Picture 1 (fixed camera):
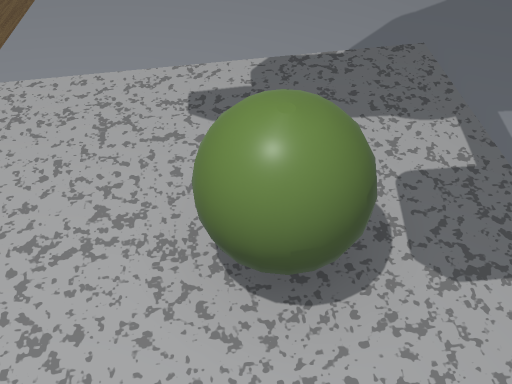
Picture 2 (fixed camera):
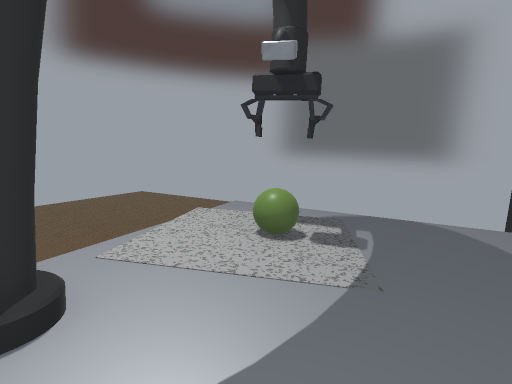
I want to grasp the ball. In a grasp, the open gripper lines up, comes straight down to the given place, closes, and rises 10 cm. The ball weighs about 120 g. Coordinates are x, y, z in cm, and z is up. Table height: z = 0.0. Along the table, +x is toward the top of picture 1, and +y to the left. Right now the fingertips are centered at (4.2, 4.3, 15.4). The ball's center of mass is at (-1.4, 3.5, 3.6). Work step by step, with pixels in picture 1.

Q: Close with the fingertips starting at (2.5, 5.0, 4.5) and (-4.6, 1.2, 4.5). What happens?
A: Open fingertips: (245, 105) and (351, 226)
Their height above the table: 4.5 cm
Way in: clear.
The fingers overlap it by 2.8 cm from their tips.
Width at the pads: 6.8 cm
Once gripped, the pads press on it about 10° from head-on.
Weight: about 120 g
Center of mass: (284, 182), 0.5 cm horizontally from the middle of where it's gripped
The pads can hold that.
Answer: It's held firmly, and lifts cleanly.
